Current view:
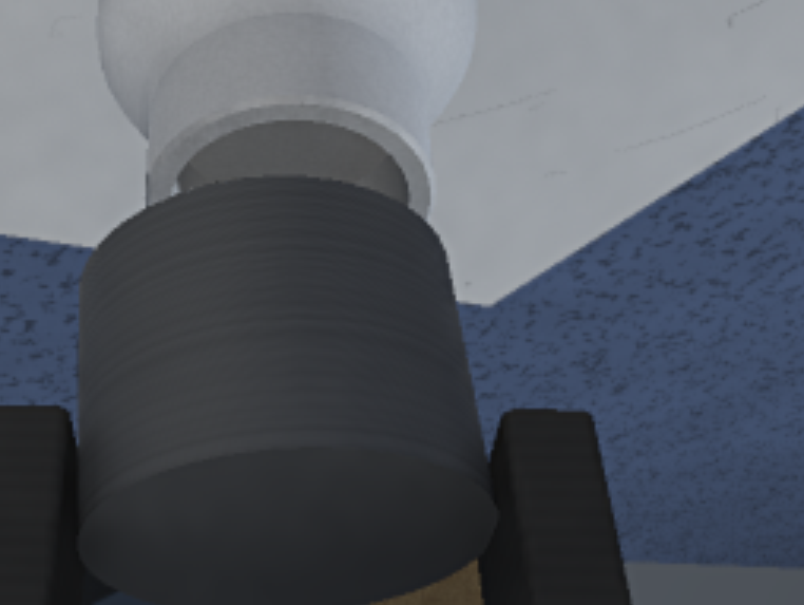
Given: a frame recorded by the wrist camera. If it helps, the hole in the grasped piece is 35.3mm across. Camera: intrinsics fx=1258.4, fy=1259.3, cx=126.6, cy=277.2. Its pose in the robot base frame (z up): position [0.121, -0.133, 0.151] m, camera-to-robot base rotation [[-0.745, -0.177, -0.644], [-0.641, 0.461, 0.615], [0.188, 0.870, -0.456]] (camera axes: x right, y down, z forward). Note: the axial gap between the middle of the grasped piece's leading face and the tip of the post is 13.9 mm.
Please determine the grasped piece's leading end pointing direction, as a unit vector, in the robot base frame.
[-0.21, -0.02, -0.98]

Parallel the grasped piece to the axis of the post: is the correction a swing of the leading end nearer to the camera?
No

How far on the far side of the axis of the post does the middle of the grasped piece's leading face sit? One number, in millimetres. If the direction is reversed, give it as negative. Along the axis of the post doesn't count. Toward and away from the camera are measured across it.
-1.8

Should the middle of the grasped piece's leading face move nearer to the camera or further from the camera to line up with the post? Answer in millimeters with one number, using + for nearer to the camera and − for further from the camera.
-1.8

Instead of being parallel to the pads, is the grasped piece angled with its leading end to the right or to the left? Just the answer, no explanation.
Left

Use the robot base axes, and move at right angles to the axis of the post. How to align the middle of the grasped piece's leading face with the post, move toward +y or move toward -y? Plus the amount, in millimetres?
-y, 1.0 mm

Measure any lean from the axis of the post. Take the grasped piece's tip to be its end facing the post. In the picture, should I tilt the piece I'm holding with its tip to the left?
No

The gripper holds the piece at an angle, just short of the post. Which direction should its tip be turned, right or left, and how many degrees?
Right, 3.8 degrees

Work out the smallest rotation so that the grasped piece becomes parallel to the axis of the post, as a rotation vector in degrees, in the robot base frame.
[1, 6, 0]
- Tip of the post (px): [288, 207]
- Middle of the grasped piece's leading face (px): [261, 290]
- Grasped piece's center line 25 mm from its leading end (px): [281, 504]
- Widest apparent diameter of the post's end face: 280 px
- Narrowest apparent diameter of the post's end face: 189 px
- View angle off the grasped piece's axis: 56.1°
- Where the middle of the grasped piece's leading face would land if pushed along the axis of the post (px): [260, 197]
